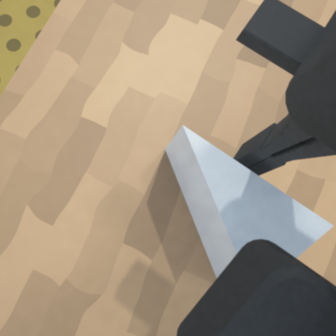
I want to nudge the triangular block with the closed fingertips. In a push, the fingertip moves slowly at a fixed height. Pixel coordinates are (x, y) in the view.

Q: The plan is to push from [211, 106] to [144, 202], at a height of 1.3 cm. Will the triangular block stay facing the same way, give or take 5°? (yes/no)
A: no
